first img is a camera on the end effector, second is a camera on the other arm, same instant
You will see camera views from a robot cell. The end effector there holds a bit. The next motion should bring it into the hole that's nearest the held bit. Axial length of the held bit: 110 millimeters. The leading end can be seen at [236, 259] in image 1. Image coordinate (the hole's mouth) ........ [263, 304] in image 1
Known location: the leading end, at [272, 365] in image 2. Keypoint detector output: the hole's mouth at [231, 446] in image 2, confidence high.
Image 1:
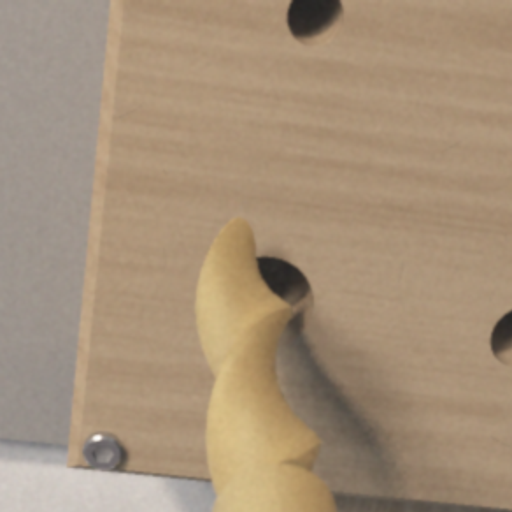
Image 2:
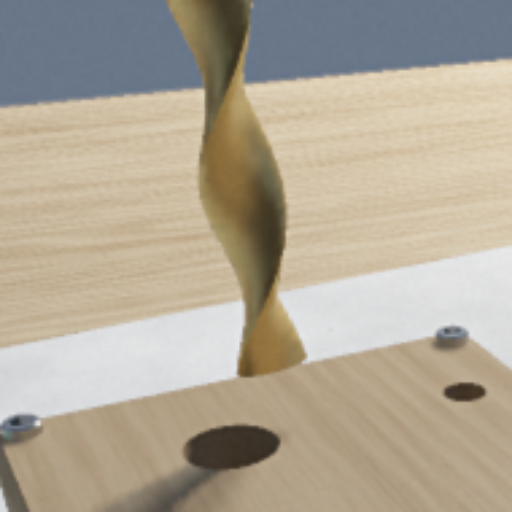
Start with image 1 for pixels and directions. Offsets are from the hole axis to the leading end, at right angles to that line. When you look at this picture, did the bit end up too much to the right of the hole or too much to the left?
left
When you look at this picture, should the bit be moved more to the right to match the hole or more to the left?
right
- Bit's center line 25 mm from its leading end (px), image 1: [248, 343]
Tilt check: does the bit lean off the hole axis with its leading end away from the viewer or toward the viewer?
Toward
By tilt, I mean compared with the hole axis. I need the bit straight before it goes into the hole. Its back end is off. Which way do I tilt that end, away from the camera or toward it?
Toward the camera.
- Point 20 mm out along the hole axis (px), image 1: [274, 364]
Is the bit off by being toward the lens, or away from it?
Toward the lens, 11.9 mm.
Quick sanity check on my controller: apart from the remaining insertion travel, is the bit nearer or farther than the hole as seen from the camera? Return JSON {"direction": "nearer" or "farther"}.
{"direction": "nearer"}
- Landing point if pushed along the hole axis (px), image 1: [232, 234]
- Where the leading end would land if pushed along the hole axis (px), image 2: [279, 417]
